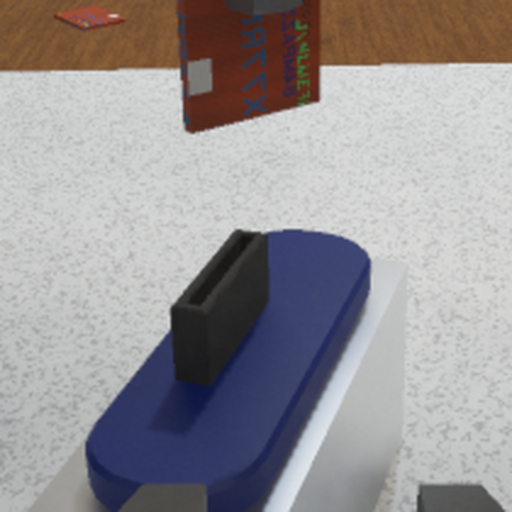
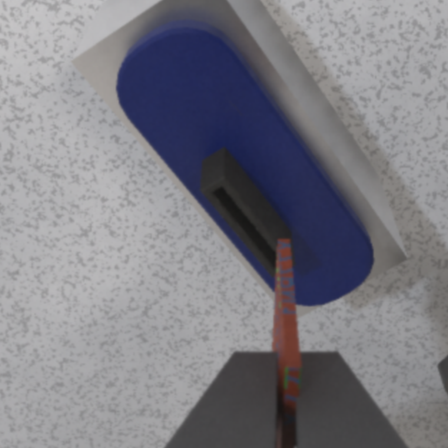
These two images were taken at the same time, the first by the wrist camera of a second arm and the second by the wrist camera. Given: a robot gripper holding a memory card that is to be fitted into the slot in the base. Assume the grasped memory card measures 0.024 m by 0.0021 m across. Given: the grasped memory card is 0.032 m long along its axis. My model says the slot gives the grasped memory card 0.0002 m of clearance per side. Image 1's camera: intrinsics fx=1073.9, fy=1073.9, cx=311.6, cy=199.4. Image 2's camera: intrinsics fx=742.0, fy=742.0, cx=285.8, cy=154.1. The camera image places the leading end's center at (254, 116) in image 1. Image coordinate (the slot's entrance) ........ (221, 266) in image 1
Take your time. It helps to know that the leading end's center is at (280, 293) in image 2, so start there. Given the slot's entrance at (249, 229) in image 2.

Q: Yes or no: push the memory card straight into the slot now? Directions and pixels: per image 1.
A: No. Twist the memory card 35.5° counterclockwise, as seen from its tail end. Shift the memory card 6.3 mm left and 2.0 mm away from the camera. Then guide it straight in.
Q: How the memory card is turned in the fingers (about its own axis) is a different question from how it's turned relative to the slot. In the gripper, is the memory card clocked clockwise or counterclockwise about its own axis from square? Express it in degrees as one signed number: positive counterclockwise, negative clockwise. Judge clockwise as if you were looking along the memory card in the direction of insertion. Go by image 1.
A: -2.8
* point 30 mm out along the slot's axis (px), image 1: (212, 96)
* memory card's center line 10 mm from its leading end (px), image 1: (253, 53)
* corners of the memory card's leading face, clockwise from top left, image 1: (183, 130), (313, 98), (320, 102), (191, 134)
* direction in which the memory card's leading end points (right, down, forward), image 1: [0.01, 0.91, 0.41]
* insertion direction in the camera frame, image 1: [0.01, 0.90, 0.43]
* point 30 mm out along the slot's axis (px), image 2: (252, 321)
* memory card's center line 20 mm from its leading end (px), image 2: (285, 371)
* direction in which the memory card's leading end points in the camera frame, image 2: [-0.05, -0.45, 0.89]
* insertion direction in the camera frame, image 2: [-0.06, -0.47, 0.88]
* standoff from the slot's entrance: 27.2 mm
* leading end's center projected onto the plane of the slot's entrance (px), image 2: (273, 213)
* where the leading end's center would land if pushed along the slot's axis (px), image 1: (260, 270)
